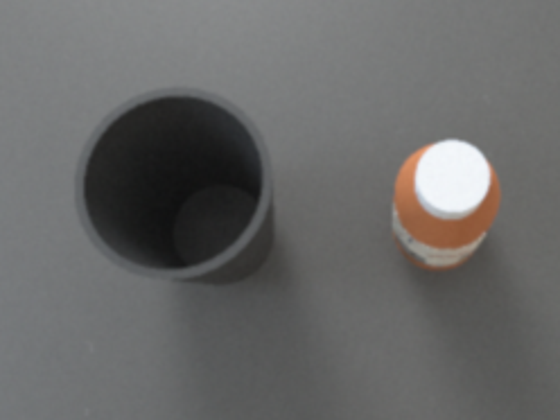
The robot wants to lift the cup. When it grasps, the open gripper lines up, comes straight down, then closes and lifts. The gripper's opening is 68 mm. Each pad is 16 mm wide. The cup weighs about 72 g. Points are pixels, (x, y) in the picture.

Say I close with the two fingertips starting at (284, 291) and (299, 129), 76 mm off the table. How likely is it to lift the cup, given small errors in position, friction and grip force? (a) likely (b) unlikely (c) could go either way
b
